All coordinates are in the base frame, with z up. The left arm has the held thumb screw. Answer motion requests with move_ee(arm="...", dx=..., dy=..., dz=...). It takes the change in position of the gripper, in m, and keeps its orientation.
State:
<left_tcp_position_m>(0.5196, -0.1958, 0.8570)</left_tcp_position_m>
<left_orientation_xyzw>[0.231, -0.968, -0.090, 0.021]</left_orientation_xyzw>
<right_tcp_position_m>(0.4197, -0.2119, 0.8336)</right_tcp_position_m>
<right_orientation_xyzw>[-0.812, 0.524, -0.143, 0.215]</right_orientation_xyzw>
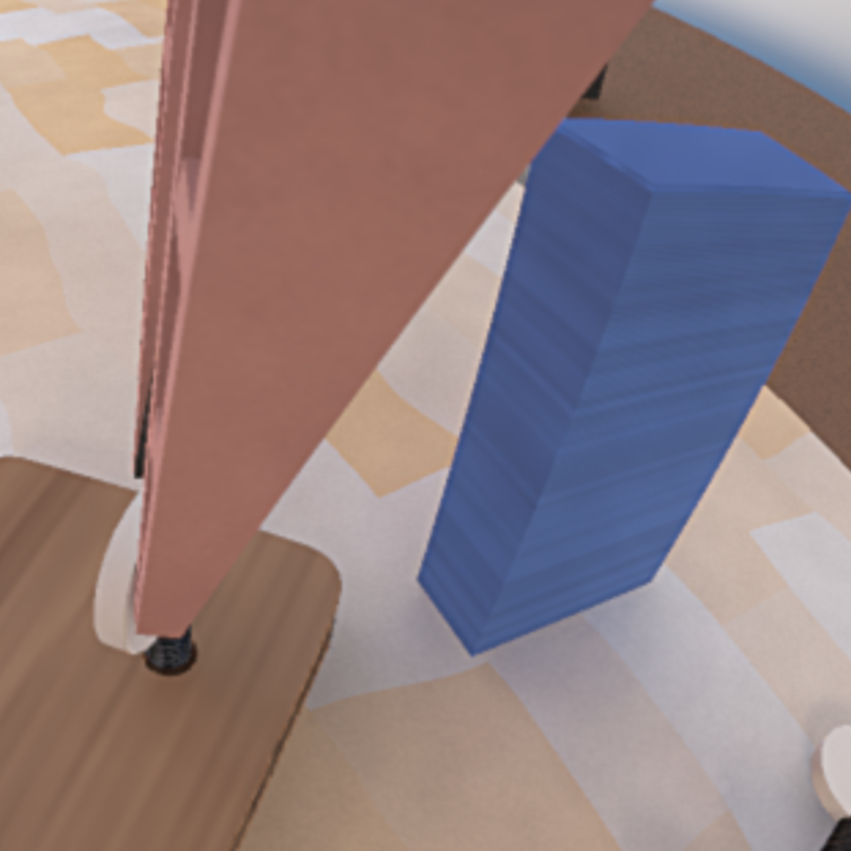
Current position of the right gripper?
(0.4197, -0.2119, 0.8336)
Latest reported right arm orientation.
[-0.812, 0.524, -0.143, 0.215]
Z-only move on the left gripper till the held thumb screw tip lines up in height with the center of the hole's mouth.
move_ee(arm="left", dx=0.0000, dy=0.0000, dz=-0.0001)
